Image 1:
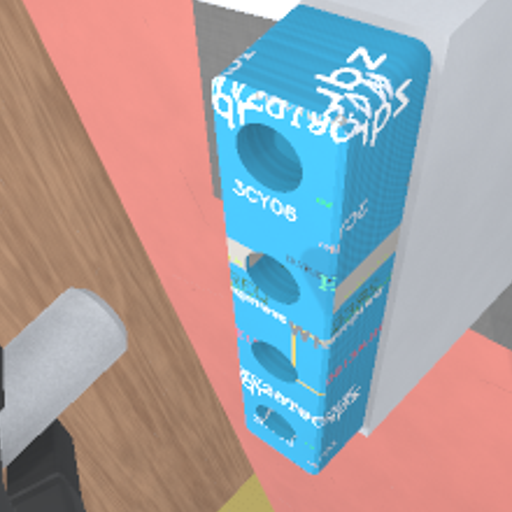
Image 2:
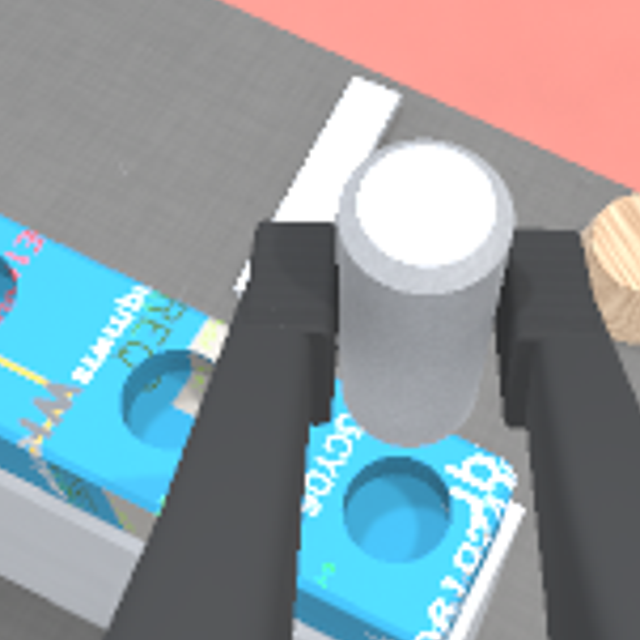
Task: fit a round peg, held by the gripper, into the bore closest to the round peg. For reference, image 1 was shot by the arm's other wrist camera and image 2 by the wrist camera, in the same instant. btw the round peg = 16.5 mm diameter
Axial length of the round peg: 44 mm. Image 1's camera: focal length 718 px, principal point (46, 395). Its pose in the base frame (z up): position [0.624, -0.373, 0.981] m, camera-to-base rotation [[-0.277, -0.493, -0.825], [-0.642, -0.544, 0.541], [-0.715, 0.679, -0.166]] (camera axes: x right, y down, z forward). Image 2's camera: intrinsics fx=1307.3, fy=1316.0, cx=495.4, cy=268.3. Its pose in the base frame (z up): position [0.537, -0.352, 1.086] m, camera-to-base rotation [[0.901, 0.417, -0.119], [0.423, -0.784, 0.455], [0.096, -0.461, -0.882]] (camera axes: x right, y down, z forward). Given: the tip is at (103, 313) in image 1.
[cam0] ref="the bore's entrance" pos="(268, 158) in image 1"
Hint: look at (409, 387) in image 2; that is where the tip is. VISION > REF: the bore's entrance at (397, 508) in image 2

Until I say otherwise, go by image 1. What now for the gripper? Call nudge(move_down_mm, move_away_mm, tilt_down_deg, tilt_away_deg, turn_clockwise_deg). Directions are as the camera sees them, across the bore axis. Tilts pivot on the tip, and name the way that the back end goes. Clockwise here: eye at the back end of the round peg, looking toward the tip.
nudge(0.0, -0.1, 0, 0, 0)
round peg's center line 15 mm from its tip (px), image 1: (48, 365)
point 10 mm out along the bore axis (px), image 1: (235, 189)
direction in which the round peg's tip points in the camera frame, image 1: [0.71, -0.68, 0.17]
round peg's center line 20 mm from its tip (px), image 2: (416, 317)
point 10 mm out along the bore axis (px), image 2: (399, 488)
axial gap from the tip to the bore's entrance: 48.3 mm
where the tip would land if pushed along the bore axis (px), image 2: (397, 508)
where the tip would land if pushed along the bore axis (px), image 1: (268, 158)
